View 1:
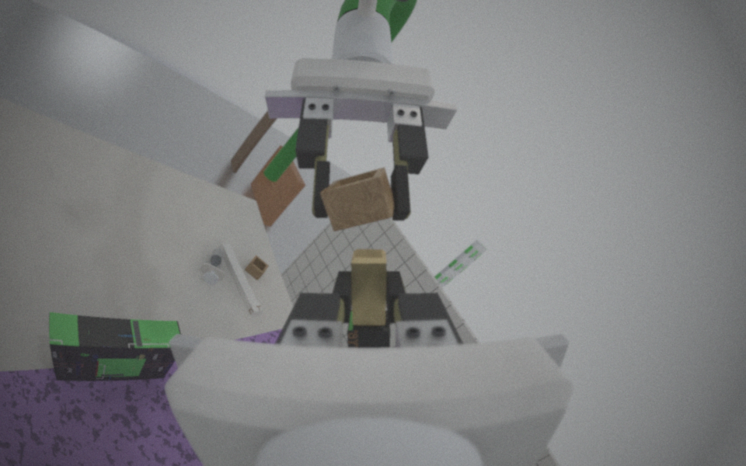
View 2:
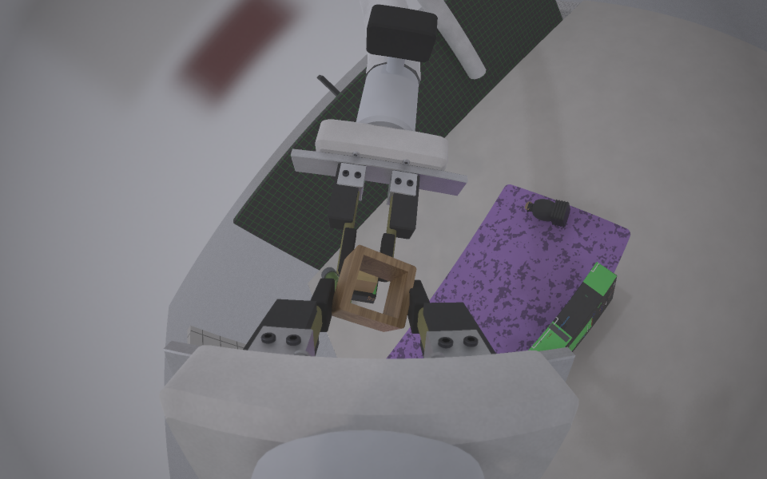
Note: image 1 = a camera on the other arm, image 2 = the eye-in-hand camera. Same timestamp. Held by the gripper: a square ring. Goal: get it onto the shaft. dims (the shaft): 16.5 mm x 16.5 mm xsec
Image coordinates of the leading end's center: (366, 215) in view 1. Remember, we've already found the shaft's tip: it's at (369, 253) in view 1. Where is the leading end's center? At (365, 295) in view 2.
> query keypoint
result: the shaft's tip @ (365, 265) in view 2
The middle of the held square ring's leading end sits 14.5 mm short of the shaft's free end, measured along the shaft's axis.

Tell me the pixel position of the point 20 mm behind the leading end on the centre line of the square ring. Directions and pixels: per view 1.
(355, 180)

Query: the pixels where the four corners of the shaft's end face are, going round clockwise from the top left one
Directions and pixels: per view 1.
(357, 248), (381, 249), (382, 257), (355, 257)

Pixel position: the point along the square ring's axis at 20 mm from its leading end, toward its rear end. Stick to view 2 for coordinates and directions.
(380, 286)

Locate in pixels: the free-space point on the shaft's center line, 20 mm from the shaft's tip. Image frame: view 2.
(367, 255)

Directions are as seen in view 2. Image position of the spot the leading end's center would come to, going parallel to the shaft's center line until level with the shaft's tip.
(363, 299)

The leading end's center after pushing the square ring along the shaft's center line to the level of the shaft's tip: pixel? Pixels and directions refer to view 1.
(366, 241)

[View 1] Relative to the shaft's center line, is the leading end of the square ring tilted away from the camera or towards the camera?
Away

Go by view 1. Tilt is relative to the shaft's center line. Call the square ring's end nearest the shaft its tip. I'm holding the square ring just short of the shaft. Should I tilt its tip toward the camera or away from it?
Toward the camera.

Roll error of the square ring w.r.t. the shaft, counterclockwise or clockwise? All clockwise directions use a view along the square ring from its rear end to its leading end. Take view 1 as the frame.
Clockwise

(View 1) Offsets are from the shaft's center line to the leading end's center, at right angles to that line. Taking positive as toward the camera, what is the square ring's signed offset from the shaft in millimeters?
-19.3 mm

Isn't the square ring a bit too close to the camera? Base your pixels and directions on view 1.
No

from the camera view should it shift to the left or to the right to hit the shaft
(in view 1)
to the right

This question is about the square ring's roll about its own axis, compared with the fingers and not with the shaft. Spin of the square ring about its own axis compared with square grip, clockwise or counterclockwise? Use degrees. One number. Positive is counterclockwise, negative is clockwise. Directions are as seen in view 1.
-14

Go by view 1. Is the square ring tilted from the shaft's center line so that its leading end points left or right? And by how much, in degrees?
Right, 16°

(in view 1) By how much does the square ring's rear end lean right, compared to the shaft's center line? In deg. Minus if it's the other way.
-16
